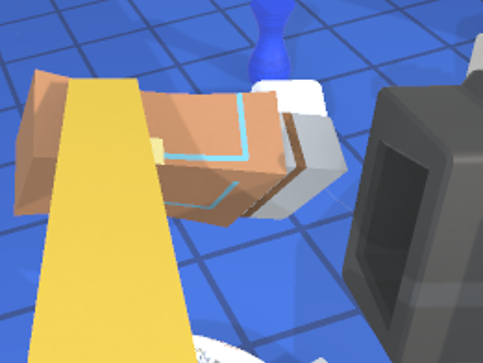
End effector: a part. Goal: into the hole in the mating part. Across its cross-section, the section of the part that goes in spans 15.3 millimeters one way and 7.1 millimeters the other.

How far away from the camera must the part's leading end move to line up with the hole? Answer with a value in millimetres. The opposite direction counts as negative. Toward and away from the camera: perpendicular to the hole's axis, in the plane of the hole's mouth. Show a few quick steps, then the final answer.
Tip at (311, 168), hole at (386, 225)
Gap along the axis ≈ 3.9 mm
Pushed straight in, it lands at (344, 167)
Its miss has a component of 38.0 px further from the camera
Scale that way ≈ 3.91 px/mm
Offset = 38.0 / 3.91 = 9.7 mm
Answer: -9.7
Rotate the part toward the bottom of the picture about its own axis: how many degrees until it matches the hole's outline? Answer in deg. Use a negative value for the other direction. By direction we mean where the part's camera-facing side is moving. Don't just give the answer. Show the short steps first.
Across its tip, its midline runs from (307, 141) to (315, 195)
Matched to the hole, that would run from (300, 154) to (323, 183)
So it's rolled about 38° toward the bottom of the picture
Answer: -38
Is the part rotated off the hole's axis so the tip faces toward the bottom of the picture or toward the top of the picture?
Down
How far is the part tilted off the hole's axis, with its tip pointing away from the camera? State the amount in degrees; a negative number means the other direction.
8
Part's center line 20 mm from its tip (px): (141, 155)
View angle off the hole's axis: 66°
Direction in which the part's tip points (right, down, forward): [0.98, 0.07, 0.17]
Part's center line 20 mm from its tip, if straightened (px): (136, 172)
